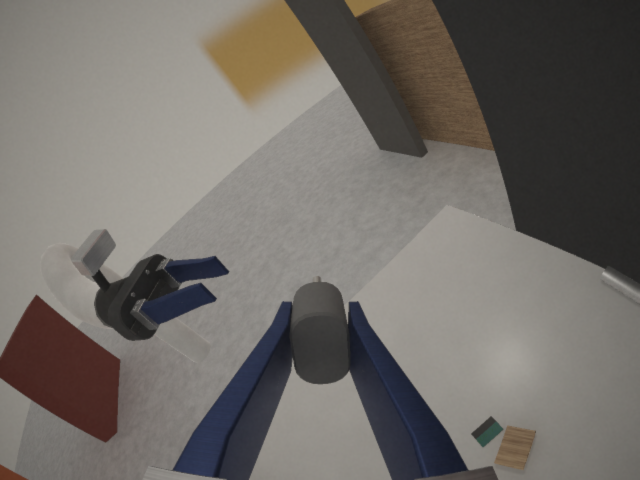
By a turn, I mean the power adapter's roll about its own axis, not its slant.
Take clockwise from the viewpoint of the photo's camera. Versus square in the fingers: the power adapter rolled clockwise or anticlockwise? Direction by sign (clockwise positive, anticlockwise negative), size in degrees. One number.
-5
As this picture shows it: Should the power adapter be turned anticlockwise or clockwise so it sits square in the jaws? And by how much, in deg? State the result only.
clockwise, 5 degrees
